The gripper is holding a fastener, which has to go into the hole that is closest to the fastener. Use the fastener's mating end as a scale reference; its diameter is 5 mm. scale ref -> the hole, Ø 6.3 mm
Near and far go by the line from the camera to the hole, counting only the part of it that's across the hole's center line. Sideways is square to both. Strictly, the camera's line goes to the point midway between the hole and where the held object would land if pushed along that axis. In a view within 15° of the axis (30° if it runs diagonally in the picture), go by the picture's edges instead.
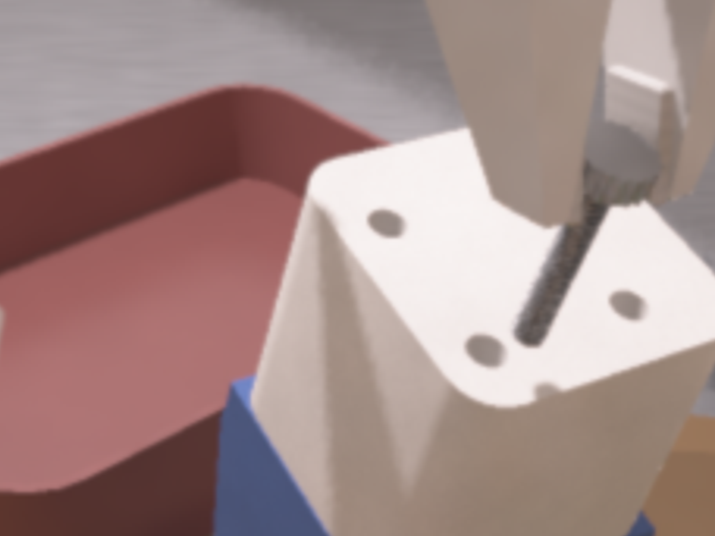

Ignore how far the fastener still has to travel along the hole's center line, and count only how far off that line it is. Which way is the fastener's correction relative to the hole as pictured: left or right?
Left
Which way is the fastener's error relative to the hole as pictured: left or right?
Right
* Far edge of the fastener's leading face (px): [530, 325]
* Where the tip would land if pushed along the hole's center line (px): [513, 367]
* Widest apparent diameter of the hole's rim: 46 px
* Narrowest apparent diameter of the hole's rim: 32 px
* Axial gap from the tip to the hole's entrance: 0.6 cm
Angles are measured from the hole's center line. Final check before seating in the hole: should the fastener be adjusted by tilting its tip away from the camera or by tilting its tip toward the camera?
It should be adjusted by tilting its tip 3° away from the camera.
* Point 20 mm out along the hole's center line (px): [526, 247]
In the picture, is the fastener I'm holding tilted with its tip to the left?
Yes
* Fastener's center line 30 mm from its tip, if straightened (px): [593, 171]
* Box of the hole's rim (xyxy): [464, 333, 508, 368]
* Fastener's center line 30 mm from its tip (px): [607, 170]
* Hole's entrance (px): [486, 350]
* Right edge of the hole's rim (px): [507, 360]
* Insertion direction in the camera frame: [-0.19, 0.79, 0.58]
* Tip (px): [526, 335]
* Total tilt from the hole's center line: 4 degrees
